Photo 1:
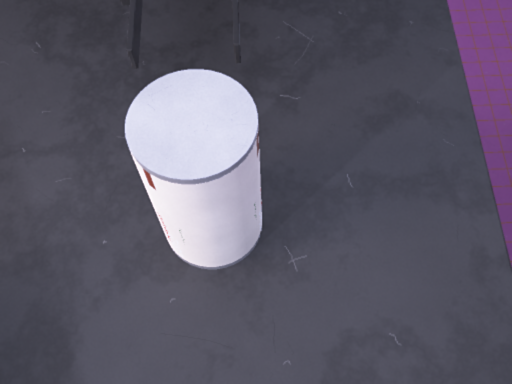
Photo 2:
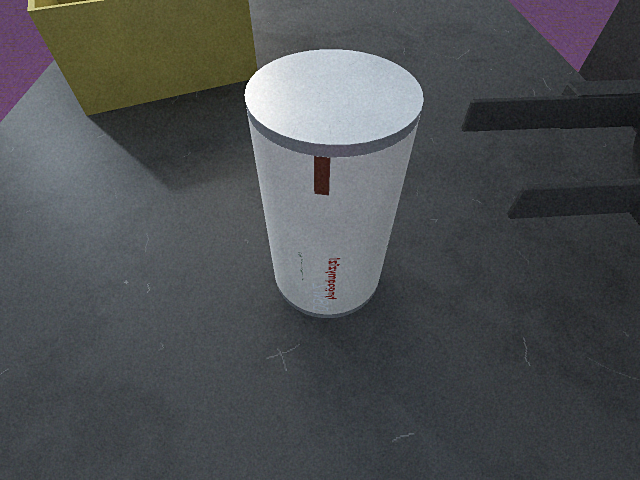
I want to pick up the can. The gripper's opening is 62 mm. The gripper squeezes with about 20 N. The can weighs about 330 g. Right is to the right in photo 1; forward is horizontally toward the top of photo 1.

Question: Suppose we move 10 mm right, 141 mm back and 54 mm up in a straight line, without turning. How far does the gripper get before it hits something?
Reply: About 60 mm
